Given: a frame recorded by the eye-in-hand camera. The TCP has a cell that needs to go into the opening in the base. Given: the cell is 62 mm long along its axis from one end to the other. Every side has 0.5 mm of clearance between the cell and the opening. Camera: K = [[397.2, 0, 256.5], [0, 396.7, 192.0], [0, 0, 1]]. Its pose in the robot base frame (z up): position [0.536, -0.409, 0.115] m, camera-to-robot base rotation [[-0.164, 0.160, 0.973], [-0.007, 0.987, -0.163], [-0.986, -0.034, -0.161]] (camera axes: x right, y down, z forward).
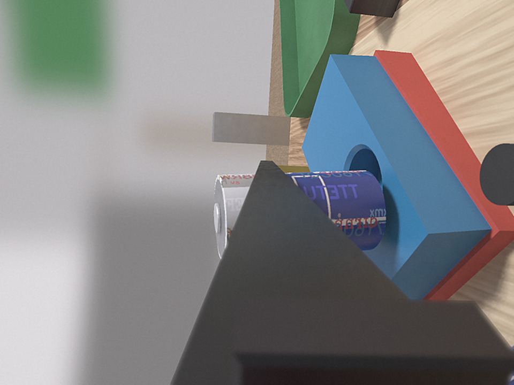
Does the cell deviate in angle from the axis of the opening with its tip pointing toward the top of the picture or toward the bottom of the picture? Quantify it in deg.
0.0 deg

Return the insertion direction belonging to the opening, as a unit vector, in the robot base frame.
[0.05, -0.08, -1.00]

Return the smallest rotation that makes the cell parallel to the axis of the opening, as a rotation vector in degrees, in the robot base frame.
[0, 0, 0]

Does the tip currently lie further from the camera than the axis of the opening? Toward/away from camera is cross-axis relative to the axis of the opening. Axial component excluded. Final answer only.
no

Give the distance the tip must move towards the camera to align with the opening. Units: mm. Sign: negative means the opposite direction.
-14

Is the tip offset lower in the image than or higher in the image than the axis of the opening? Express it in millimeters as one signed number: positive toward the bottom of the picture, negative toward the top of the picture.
11

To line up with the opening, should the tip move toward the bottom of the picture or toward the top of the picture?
up

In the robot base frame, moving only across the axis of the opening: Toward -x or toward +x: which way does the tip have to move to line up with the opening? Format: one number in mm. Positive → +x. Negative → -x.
13

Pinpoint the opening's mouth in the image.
(360, 185)

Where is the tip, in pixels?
(365, 210)

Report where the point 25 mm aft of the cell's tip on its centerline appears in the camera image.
(308, 213)

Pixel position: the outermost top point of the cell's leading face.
(363, 170)

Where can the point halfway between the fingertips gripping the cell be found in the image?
(263, 208)

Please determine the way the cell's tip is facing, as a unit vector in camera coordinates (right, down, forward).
[0.97, -0.04, 0.22]

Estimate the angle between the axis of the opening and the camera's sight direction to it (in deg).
62.5

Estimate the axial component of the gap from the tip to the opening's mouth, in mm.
6

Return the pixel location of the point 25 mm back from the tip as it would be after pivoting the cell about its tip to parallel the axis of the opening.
(308, 213)

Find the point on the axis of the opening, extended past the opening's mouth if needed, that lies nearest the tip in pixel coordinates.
(348, 186)

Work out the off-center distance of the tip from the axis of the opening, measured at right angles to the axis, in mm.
18

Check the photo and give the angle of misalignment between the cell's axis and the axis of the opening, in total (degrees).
0.0
